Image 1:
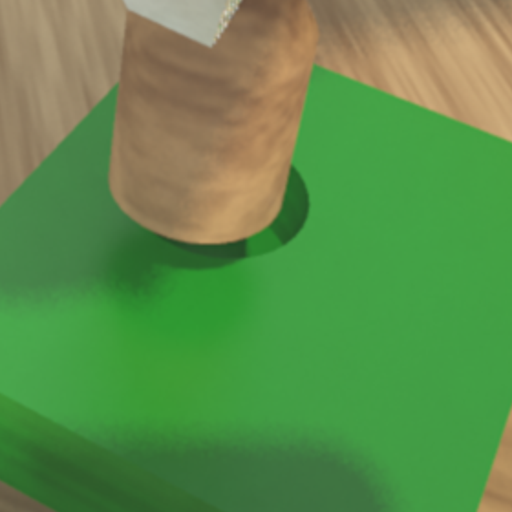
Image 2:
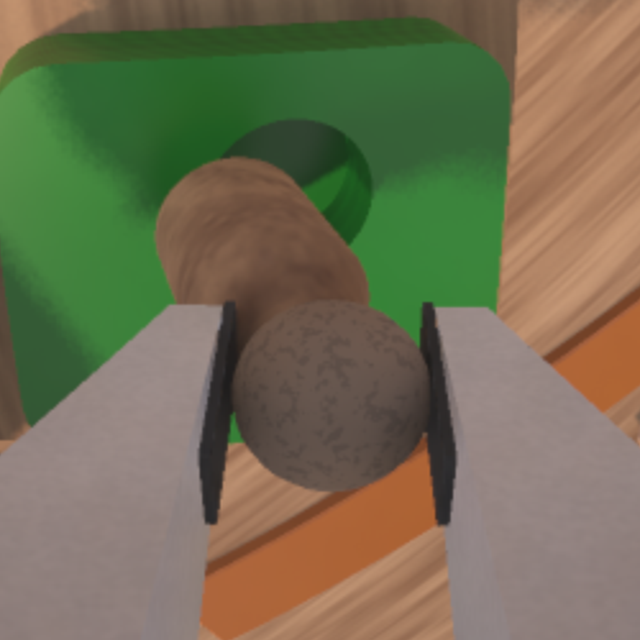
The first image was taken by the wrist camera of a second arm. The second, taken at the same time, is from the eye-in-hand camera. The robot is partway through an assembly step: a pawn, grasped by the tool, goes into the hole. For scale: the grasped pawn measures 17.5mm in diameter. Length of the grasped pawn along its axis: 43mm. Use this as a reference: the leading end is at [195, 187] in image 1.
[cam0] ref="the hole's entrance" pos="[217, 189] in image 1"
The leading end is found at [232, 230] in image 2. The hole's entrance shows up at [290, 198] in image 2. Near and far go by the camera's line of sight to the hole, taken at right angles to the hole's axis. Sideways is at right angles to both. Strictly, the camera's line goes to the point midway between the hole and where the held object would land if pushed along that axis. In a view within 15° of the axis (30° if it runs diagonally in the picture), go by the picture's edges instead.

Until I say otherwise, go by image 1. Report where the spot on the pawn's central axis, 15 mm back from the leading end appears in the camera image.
[215, 63]

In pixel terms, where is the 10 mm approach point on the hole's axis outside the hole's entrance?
[232, 120]

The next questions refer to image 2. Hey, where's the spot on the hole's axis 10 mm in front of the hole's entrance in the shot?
[310, 234]

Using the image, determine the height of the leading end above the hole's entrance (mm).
6.9 mm

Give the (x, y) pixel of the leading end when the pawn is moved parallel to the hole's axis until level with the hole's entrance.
[223, 205]

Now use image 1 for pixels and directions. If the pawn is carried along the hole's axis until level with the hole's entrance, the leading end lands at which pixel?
[186, 234]

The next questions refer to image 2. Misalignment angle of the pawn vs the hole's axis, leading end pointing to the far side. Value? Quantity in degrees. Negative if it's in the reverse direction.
+1

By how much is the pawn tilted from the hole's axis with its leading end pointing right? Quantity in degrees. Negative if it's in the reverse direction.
-4

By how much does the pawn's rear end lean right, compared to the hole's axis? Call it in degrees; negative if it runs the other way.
+4
